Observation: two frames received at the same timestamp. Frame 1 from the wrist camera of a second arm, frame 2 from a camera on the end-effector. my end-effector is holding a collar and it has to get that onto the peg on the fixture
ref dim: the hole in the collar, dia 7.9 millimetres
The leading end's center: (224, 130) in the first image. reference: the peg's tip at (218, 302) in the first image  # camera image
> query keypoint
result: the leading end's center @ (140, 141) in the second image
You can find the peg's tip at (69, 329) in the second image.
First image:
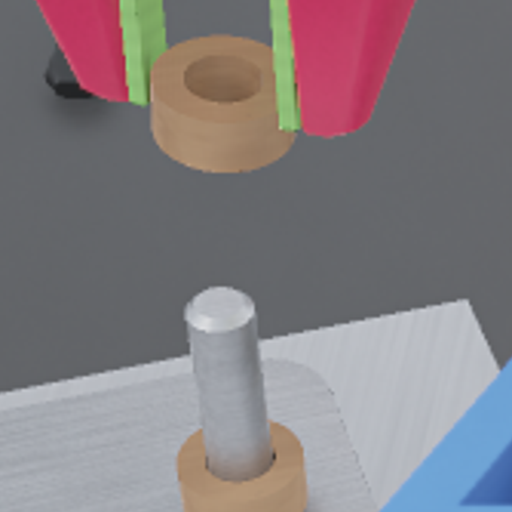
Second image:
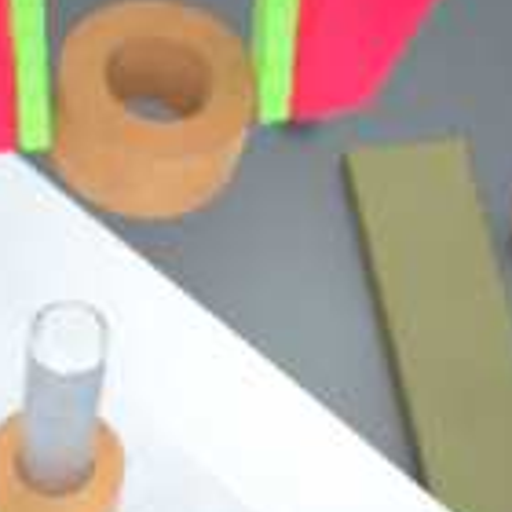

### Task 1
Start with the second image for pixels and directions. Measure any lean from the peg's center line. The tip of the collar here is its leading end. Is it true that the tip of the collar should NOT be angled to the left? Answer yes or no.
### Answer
yes
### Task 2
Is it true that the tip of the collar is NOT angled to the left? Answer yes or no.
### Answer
no
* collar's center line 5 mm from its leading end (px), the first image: (223, 90)
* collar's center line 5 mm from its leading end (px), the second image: (155, 92)
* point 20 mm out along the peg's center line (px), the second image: (87, 173)
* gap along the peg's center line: 23.6 mm
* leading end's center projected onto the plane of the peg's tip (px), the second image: (111, 330)
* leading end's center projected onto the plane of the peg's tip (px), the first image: (247, 312)
